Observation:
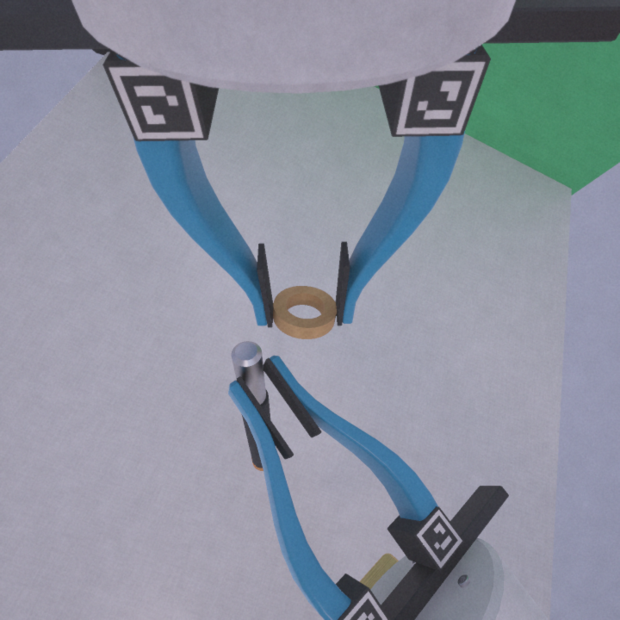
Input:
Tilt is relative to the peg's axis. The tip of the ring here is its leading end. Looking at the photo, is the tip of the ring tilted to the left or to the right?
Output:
To the left.

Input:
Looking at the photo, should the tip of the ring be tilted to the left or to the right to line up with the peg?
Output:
To the right.

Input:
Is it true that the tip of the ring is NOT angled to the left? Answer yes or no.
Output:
no

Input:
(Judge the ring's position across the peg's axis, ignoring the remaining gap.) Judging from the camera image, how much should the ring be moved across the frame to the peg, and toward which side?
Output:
27.5 mm toward the left

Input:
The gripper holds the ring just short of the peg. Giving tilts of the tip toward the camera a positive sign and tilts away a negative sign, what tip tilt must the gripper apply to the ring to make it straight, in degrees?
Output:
-8°

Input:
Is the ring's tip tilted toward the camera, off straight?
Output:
Yes.

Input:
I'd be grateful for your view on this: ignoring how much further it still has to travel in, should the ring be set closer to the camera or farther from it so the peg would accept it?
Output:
closer

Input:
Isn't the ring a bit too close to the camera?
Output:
No

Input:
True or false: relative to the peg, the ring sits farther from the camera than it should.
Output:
True
